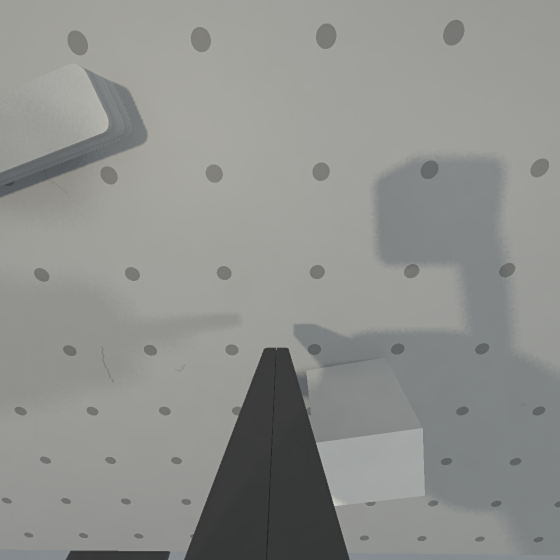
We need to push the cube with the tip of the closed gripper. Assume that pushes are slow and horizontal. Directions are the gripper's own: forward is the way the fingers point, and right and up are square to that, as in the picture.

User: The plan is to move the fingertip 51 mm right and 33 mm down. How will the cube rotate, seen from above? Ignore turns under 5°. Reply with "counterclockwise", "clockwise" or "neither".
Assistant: clockwise

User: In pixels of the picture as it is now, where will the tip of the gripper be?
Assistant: (403, 417)
